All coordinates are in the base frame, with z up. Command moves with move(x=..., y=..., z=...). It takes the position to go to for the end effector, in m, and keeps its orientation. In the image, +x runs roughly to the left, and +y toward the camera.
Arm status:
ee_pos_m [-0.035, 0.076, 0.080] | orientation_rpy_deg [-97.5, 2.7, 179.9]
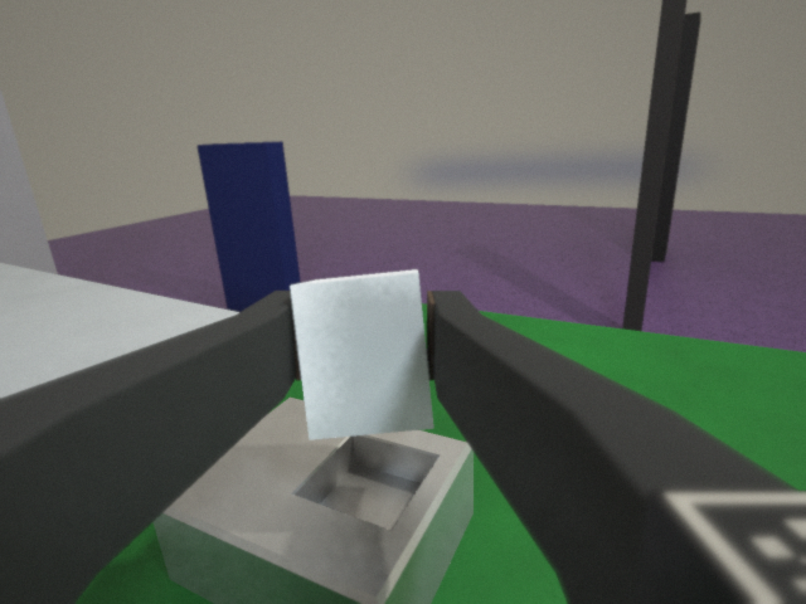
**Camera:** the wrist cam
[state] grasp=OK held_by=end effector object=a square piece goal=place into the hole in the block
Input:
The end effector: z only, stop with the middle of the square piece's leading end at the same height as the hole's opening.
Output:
move(x=-0.035, y=0.076, z=0.056)
